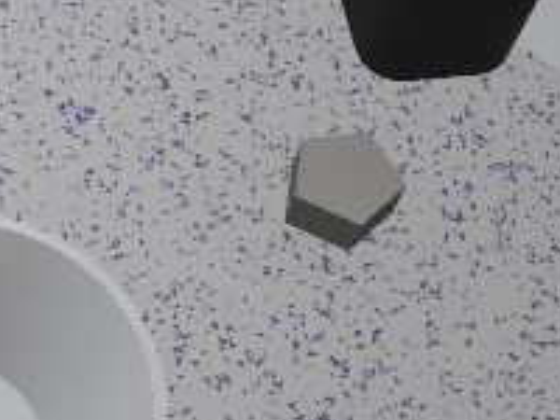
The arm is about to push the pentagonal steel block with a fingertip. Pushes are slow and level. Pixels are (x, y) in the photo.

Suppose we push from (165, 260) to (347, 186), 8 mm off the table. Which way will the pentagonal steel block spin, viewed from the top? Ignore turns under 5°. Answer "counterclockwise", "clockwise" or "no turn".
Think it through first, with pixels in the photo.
In the photo, it goes mostly right.
The center of mass is at (340, 188).
The push's line passes through the center of mass.
Pushing right, through the center of mass, slides it with almost no turn.
Answer: no turn
